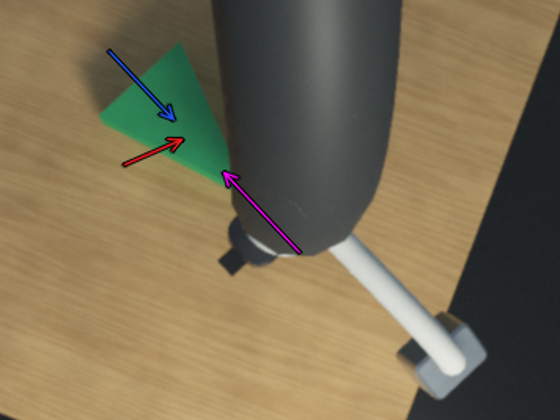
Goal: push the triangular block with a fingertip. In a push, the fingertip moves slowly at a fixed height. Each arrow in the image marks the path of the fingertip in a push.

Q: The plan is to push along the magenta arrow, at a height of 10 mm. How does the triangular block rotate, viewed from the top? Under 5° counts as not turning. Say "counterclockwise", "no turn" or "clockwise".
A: no turn
